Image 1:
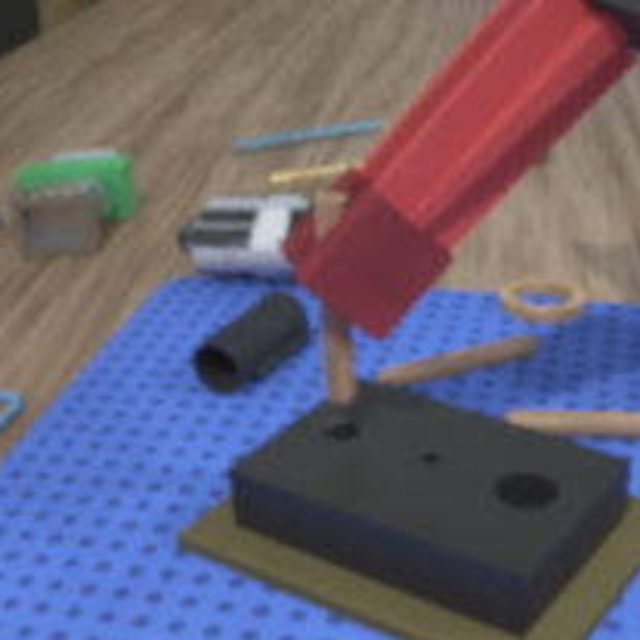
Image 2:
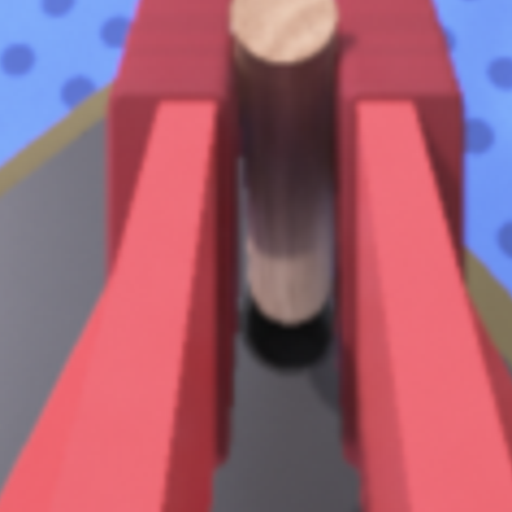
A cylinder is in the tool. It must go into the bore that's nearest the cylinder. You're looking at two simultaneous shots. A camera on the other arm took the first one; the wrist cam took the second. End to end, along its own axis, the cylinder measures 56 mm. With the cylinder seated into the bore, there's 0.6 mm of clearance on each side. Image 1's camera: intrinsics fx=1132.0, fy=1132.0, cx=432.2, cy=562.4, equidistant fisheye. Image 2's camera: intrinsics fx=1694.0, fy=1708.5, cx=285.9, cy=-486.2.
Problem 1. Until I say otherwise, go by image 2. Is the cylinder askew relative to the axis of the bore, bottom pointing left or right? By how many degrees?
1° right
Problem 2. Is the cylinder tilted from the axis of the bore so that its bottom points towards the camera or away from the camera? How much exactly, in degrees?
0°
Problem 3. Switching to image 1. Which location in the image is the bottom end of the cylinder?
[341, 403]
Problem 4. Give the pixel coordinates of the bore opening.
[342, 429]
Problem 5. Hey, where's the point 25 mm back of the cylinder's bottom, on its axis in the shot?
[336, 316]
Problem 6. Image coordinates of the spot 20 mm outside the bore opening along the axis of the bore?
[338, 361]
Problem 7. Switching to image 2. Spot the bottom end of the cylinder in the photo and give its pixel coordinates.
[290, 291]
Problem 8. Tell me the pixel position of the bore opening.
[290, 320]
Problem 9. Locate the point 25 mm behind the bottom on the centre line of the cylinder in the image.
[288, 185]
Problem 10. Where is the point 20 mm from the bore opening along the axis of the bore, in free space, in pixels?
[291, 241]
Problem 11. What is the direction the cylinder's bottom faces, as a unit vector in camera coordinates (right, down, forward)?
[0.01, 0.70, 0.71]
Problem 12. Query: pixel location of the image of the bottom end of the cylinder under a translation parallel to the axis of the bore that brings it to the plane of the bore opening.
[290, 321]
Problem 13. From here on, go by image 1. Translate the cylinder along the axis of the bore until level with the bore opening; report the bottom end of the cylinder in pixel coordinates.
[342, 429]
